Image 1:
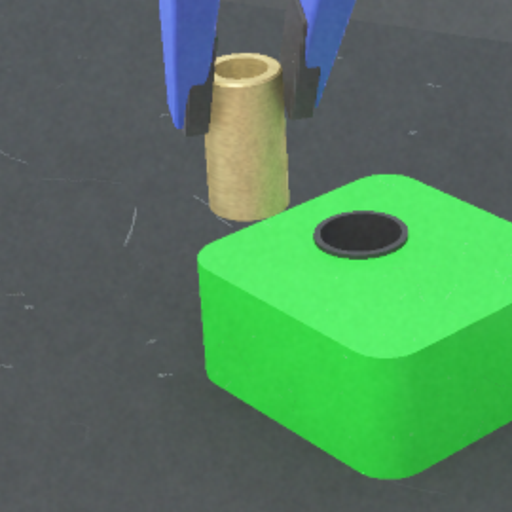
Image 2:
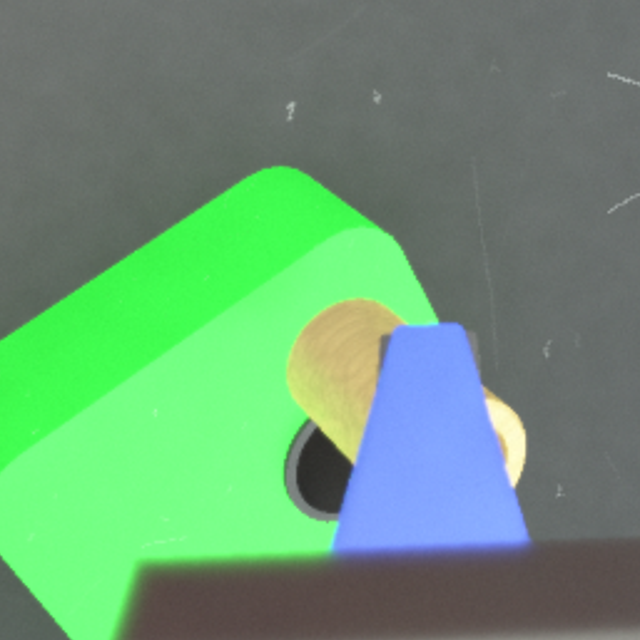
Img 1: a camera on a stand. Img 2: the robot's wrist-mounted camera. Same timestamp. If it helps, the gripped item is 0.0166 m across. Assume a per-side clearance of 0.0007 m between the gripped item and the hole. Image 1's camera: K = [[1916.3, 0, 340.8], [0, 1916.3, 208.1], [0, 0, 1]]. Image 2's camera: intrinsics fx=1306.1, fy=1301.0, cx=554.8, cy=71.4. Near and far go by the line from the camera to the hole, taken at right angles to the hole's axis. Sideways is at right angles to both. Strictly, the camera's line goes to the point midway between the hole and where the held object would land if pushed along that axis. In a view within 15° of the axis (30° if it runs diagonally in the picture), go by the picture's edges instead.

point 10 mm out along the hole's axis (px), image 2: (383, 491)
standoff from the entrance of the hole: 15.8 mm
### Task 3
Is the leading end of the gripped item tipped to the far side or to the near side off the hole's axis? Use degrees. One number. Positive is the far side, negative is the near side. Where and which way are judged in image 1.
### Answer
0.0
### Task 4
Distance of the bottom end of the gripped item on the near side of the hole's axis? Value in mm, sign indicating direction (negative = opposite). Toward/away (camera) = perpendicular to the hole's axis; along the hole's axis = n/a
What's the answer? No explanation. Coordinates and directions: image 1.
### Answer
14.4
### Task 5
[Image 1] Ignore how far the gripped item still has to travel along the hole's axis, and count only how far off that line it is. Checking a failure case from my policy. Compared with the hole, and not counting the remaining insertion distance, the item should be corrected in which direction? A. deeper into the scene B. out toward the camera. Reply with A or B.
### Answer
A
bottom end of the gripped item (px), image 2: (346, 357)
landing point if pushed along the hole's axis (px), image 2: (296, 310)
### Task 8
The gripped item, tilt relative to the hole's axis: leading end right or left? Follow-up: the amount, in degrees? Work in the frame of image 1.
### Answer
0.0 degrees
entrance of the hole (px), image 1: (360, 232)
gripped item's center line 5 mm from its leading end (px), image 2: (363, 374)
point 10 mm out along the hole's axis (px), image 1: (359, 191)
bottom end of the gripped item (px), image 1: (249, 202)
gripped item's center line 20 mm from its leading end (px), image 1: (243, 114)
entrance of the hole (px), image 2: (352, 458)
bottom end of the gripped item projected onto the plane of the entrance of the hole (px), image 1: (253, 269)
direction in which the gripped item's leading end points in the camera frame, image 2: [-0.57, -0.24, 0.79]
